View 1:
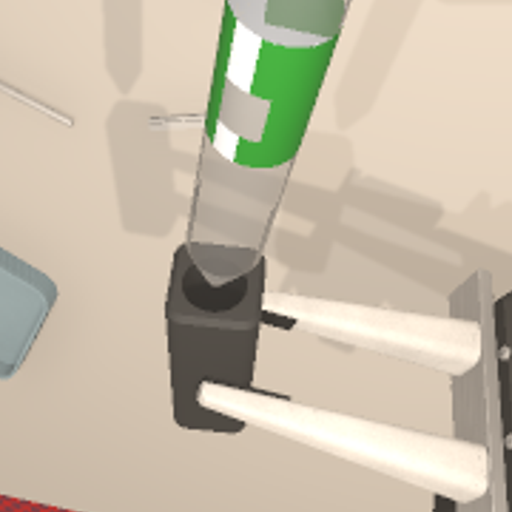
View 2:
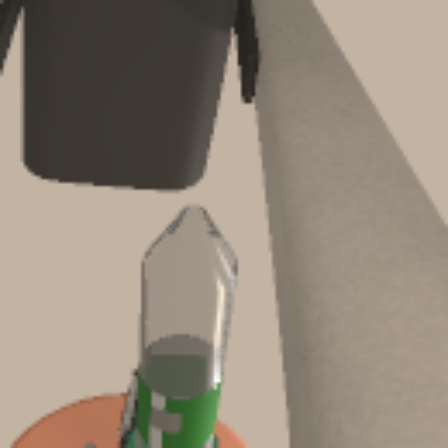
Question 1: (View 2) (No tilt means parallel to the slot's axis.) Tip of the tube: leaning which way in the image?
Left

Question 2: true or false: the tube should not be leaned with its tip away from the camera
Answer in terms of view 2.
true

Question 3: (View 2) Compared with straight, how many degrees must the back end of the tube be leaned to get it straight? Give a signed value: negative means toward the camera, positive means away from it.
+7°

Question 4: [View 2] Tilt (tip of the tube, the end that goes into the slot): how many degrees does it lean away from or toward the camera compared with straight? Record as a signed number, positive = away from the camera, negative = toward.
7°

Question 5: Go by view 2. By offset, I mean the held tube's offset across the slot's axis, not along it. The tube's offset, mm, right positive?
13.9 mm
